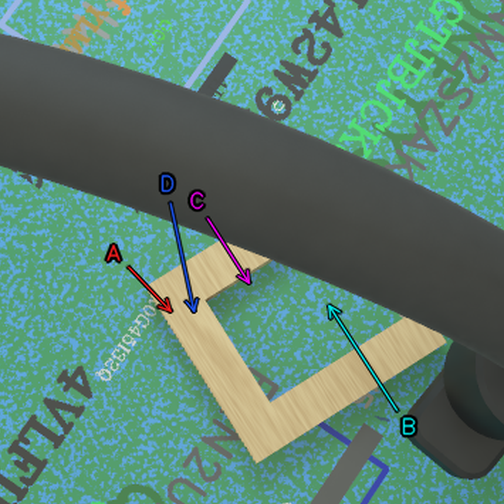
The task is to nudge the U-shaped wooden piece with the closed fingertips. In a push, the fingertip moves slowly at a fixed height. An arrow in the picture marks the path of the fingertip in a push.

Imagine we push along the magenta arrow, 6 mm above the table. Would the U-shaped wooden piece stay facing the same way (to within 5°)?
Yes.
